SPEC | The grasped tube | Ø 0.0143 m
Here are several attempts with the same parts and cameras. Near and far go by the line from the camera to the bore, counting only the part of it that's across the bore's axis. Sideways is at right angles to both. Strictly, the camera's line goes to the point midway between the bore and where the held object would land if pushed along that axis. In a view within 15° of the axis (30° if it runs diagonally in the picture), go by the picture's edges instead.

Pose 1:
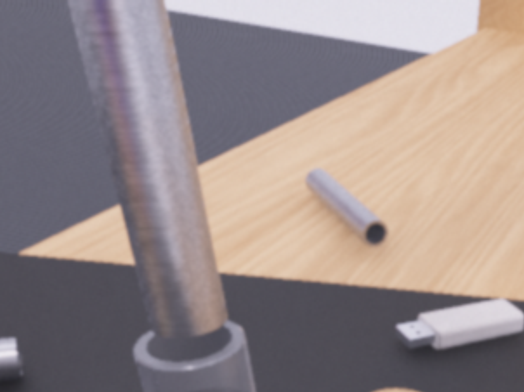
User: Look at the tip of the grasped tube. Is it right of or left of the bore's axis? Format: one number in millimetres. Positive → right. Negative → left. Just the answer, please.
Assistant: 1
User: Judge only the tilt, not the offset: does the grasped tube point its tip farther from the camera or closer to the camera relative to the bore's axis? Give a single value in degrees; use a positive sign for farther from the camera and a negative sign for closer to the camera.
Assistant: -3
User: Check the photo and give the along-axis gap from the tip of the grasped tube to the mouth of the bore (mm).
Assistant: 3 mm

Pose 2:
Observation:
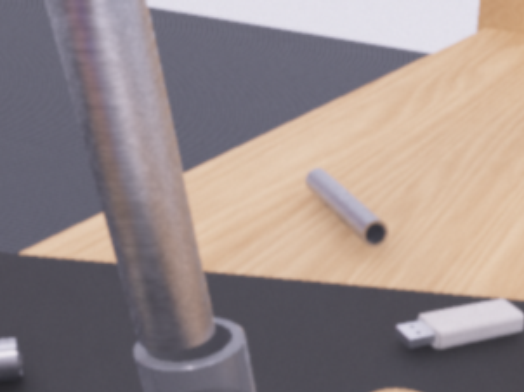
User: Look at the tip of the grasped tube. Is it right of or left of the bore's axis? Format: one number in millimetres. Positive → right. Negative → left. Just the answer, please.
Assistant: -2
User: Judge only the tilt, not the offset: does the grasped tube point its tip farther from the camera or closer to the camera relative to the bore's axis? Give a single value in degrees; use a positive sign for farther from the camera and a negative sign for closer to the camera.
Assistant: 0
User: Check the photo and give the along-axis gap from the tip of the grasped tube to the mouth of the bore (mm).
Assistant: 2 mm

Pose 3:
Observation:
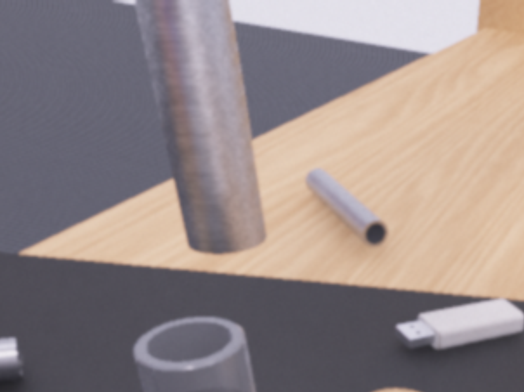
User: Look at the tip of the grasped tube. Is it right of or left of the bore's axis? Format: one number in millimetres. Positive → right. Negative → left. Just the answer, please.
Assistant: 11
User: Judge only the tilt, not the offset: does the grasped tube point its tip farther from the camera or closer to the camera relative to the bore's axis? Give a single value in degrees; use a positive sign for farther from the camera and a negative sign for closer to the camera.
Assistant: 0
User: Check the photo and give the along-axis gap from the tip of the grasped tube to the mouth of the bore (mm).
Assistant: 20 mm

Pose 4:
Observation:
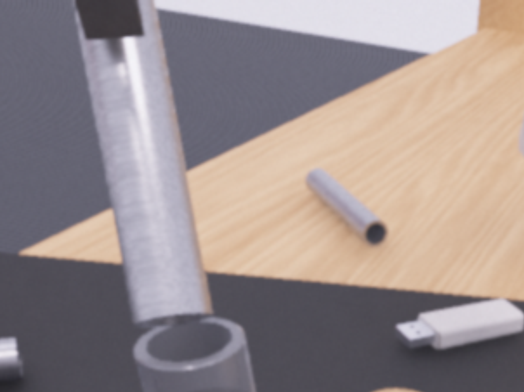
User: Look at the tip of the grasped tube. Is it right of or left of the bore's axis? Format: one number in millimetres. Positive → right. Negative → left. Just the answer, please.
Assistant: -2
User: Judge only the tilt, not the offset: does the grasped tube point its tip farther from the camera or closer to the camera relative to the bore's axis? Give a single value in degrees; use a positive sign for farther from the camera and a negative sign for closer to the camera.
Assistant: -34
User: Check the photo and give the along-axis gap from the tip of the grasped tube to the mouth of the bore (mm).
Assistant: 5 mm

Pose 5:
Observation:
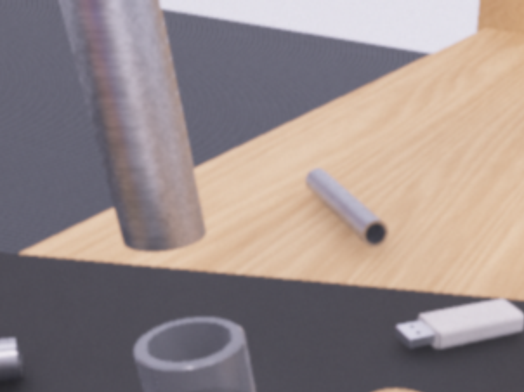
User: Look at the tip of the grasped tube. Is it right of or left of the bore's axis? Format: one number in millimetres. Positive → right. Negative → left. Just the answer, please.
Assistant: 0
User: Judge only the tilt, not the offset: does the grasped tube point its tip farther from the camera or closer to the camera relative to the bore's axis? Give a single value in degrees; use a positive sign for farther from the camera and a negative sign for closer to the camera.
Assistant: 0
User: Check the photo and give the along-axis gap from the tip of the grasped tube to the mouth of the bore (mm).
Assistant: 22 mm

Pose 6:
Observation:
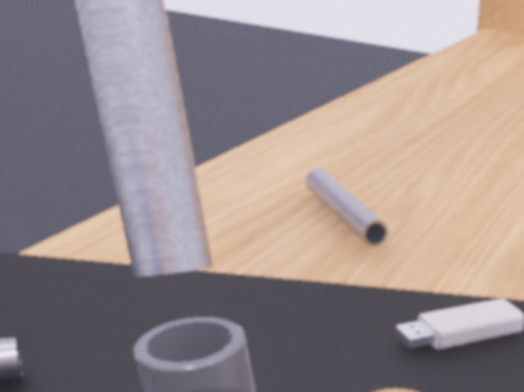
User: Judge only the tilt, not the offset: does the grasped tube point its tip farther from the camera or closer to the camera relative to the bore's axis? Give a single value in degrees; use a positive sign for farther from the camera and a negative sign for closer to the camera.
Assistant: -21
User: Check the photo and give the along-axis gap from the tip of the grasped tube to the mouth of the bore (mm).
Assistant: 14 mm

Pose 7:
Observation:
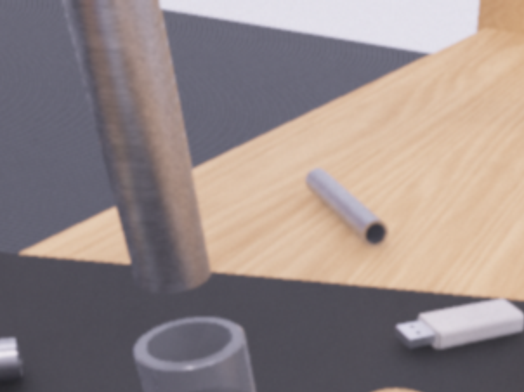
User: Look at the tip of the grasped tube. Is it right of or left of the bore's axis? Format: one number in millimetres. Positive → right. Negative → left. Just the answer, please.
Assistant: 0
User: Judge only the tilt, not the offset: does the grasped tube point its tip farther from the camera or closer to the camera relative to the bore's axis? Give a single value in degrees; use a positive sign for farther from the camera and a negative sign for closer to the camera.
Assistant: 6
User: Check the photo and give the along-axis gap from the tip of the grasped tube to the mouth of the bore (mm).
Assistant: 10 mm
